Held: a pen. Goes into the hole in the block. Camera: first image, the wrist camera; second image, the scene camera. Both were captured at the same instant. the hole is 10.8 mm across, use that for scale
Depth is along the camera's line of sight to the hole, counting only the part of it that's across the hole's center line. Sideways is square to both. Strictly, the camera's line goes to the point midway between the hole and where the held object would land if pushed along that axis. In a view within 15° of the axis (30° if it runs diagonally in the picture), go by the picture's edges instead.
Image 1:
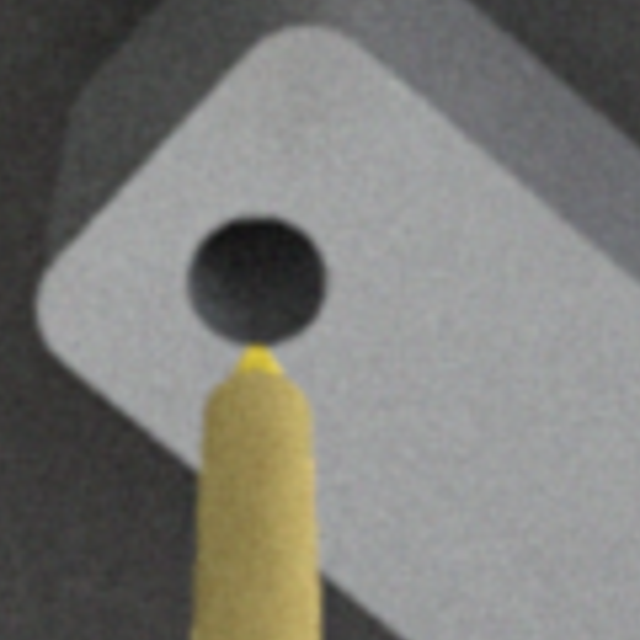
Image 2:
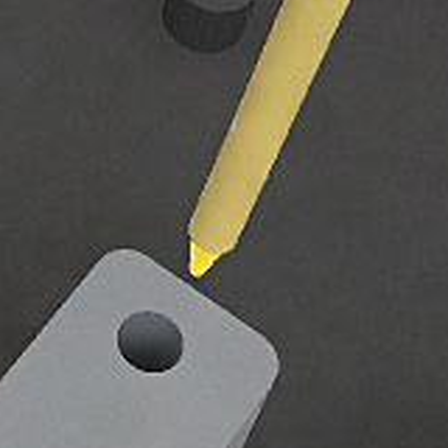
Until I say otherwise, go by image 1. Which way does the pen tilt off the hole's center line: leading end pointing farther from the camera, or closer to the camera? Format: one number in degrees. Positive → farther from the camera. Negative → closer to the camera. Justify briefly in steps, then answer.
Leading end at (256, 343)
30 mm back along its center line: (256, 507)
If it were straight, that would be at (254, 523)
The difference has a component of 16.3 px closer to the camera
At about 14.92 px/mm, that's 16.3 / 14.92 = 1.1 mm
Its rear end leans asin(1.1 / 30) = 2° that way, so its leading end points farther from the camera
Answer: +2

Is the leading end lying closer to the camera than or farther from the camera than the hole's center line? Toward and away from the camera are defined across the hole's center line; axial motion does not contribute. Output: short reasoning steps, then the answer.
Image 1: leading end at (256, 343), hole at (257, 281)
Image 2: leading end at (191, 281), hole at (150, 341)
Let g be the gap along the axis, d the offset away from image 1's camera, and s the offset to the right in image 1
s ≈ 0.0 mm
In image 1 it looks 4.3 mm out along the axis: 0.35 g + 0.94 d = 4.3
In image 2 it looks 10.6 mm out along the axis: 0.48 g - 0.37 d - 0.8 s = 10.6
Solving: g = 19.9 mm, d = -2.8 mm
Answer: Closer

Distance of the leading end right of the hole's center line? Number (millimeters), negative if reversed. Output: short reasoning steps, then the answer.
Leading end at (256, 343), hole at (257, 281)
Gap along the axis ≈ 20.0 mm
Pushed straight in, it lands at (258, 244)
Its miss has a component of 0.3 px right
Scale that way ≈ 13.23 px/mm
Offset = 0.3 / 13.23 = 0.0 mm
Answer: 0.0
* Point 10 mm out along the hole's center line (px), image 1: (256, 330)
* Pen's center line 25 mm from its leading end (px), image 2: (228, 198)
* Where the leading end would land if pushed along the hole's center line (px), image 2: (169, 341)

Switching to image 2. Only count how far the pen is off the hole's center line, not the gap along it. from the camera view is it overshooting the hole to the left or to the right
to the right

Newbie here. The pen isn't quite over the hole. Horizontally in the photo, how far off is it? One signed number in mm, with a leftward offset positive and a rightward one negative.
-2.7 mm

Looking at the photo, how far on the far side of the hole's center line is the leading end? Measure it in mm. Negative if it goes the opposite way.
+1.2
